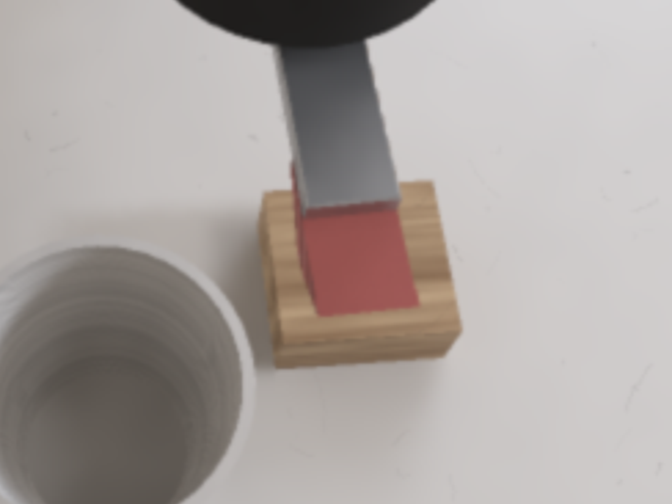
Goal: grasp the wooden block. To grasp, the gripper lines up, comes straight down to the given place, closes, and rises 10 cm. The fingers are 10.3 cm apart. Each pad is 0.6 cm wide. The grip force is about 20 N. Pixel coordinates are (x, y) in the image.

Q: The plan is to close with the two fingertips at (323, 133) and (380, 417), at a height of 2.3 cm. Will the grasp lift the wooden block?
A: Yes.
